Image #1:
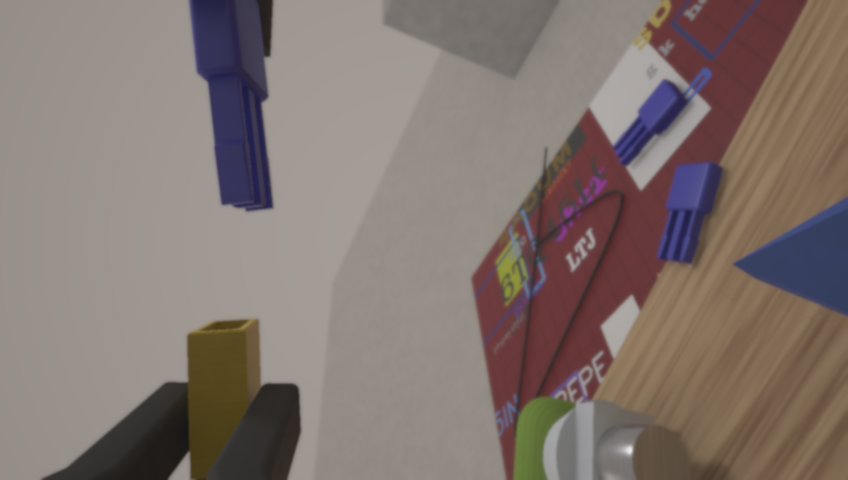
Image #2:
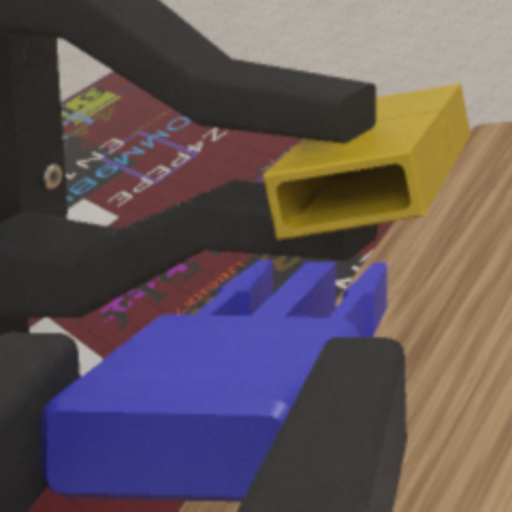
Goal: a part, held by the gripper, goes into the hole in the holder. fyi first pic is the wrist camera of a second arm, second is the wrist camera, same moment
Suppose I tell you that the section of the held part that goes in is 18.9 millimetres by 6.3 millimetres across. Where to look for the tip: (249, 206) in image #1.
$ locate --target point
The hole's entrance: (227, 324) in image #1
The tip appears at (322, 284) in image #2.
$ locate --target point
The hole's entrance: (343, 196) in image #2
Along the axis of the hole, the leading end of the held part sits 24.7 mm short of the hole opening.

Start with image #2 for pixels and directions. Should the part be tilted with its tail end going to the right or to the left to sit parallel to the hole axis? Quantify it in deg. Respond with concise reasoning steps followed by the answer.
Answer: Tip at (322, 284)
30 mm back along its center line: (242, 370)
If it were straight, that would be at (245, 392)
The difference has a component of 2.6 px to the left
At about 9.54 px/mm, that's 2.6 / 9.54 = 0.3 mm
Its tail end leans asin(0.3 / 30) = 1° that way, so its tip points to the right
So: Right, 1 degree
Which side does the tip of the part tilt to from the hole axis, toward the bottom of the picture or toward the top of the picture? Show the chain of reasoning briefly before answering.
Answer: Tip at (322, 284)
30 mm back along its center line: (242, 370)
If it were straight, that would be at (245, 392)
The difference has a component of 21.6 px toward the top of the picture
At about 9.12 px/mm, that's 21.6 / 9.12 = 2.4 mm
Its tail end leans asin(2.4 / 30) = 5° that way, so its tip points toward the bottom of the picture
So: Down
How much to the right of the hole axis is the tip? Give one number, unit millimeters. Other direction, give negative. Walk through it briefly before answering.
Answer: Tip at (322, 284), hole at (343, 196)
Gap along the axis ≈ 24.7 mm
Pushed straight in, it lands at (366, 223)
Its miss has a component of 22.1 px to the right
Scale that way ≈ 6.57 px/mm
Offset = 22.1 / 6.57 = 3.4 mm
So: +3.4
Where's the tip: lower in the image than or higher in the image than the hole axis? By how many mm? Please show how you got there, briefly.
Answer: Tip at (322, 284), hole at (343, 196)
Gap along the axis ≈ 24.7 mm
Pushed straight in, it lands at (366, 223)
Its miss has a component of 27.6 px toward the bottom of the picture
Scale that way ≈ 6.4 px/mm
Offset = 27.6 / 6.4 = 4.3 mm
So: Lower, 4.3 mm
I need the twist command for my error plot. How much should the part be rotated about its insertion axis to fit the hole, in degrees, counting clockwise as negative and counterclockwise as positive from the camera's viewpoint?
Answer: 10°
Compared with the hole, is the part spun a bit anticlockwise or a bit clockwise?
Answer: clockwise
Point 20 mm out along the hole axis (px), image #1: (224, 228)
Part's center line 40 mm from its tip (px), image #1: (228, 25)
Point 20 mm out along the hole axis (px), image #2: (306, 240)
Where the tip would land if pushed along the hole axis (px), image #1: (252, 321)
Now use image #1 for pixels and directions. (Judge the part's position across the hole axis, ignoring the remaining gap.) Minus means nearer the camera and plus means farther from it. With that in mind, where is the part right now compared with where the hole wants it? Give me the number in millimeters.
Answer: +1.9 mm
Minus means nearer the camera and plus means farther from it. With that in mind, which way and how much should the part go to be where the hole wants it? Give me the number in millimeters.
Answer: -1.9 mm
